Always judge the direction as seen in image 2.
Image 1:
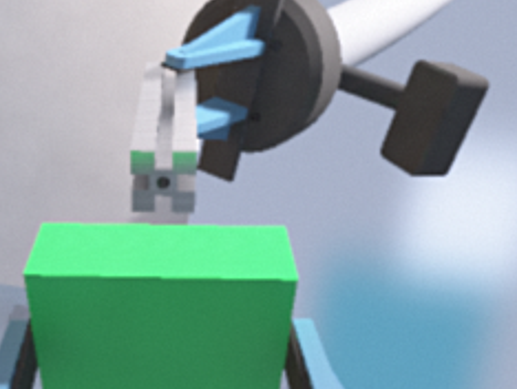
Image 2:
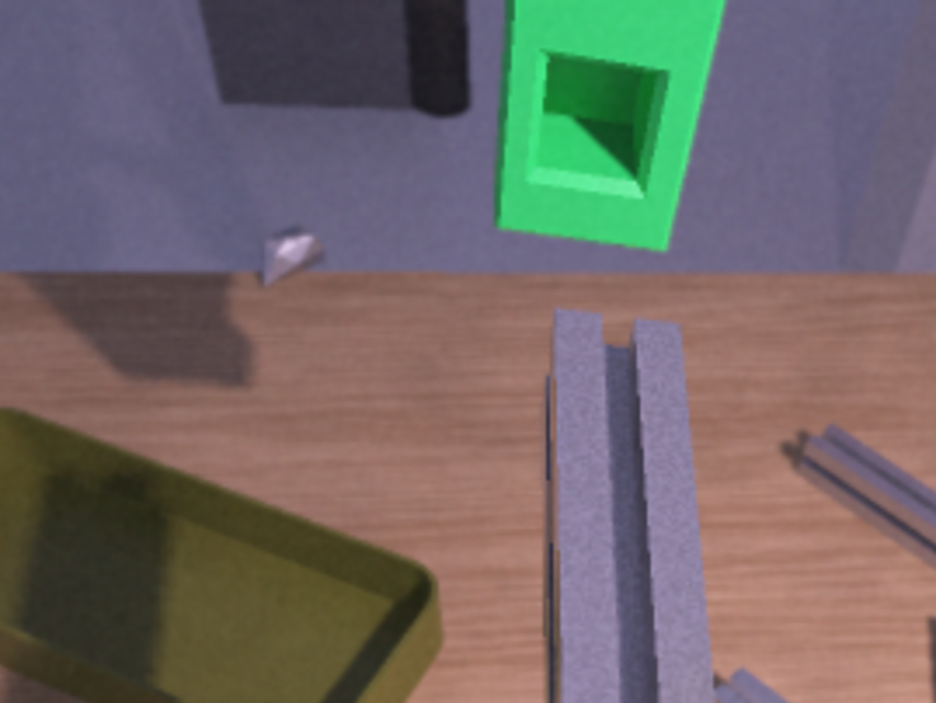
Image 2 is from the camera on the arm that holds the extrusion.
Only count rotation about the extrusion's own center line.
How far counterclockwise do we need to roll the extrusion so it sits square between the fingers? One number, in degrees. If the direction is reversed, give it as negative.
11
